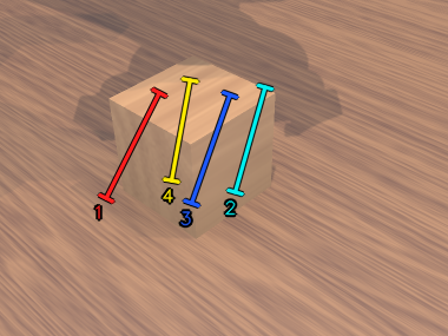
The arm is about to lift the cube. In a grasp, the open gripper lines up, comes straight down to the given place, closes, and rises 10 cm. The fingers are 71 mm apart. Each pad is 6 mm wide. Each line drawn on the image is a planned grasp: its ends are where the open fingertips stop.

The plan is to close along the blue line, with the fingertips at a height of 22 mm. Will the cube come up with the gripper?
Yes.
